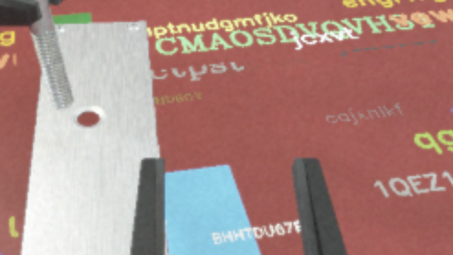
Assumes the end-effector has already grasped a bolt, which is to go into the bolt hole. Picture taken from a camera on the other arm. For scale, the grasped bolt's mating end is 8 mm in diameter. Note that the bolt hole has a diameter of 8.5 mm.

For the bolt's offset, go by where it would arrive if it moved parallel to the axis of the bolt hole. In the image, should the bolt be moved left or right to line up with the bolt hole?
Right

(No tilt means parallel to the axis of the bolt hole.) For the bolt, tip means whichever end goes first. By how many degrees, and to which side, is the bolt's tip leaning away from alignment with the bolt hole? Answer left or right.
6 degrees, right

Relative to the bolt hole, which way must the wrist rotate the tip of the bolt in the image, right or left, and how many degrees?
Left, 6 degrees

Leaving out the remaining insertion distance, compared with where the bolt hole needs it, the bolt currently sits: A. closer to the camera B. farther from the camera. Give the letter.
A

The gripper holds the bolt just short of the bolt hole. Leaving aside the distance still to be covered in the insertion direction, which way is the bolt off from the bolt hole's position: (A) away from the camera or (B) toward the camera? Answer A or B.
B

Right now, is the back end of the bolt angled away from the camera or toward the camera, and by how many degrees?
Away from the camera, 7 degrees
